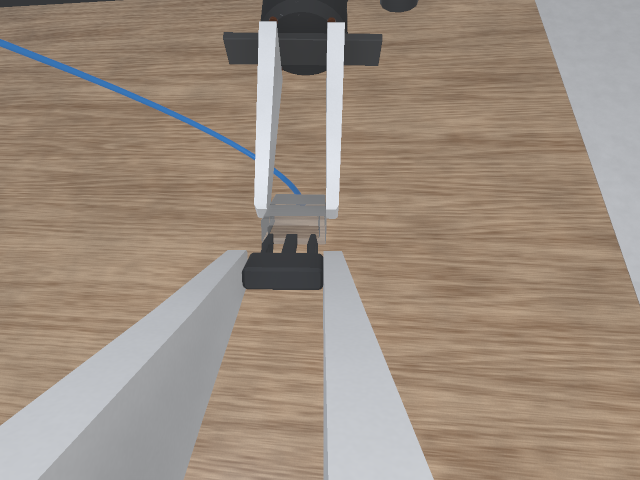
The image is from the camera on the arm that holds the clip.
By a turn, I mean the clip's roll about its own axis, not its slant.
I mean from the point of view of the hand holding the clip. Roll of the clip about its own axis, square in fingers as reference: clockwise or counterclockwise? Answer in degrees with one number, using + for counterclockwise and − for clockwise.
0

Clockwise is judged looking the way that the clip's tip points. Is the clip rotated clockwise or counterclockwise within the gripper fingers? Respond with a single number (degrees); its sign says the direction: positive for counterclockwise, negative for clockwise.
0

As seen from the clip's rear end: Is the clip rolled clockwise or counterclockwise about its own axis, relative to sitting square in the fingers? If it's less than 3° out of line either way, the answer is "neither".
neither
